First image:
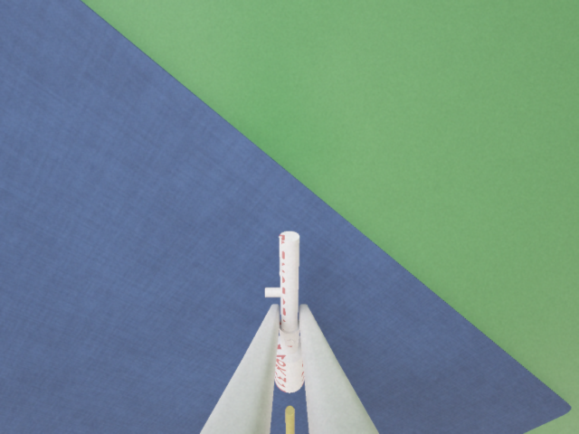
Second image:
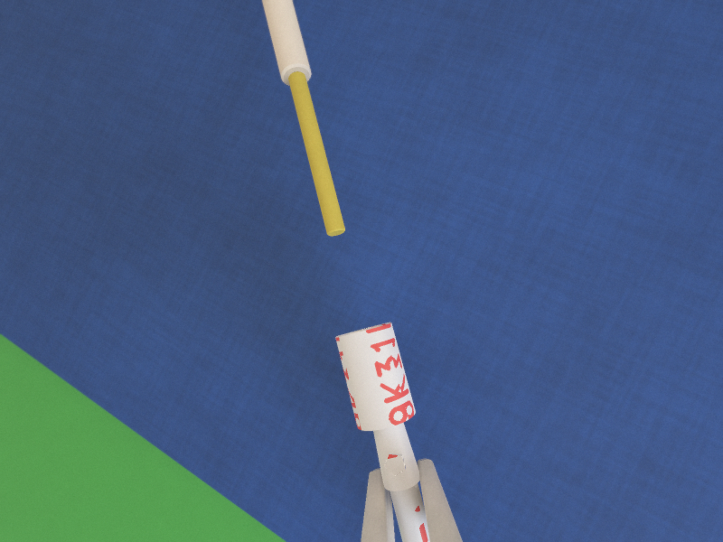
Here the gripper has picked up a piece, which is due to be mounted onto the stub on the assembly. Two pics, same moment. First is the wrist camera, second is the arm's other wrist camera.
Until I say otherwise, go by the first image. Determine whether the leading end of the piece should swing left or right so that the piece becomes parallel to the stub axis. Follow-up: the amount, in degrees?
0°

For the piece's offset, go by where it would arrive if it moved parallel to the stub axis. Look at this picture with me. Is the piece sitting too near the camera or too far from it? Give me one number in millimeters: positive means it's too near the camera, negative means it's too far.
-2.5 mm

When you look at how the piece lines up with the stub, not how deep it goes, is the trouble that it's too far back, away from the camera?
Yes
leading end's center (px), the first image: [289, 376]
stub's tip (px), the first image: [290, 410]
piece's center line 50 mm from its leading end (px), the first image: [289, 305]
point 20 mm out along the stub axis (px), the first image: [290, 389]
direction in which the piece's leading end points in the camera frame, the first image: [0.00, 0.90, 0.44]
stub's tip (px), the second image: [336, 233]
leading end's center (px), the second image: [363, 329]
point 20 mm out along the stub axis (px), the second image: [354, 304]
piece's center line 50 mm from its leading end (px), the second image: [414, 529]
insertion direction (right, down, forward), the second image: [-0.25, -0.96, 0.15]
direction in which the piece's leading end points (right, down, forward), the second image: [-0.25, -0.96, 0.15]
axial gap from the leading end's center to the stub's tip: 26.8 mm
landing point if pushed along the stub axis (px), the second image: [339, 235]
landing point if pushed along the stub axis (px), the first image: [289, 405]
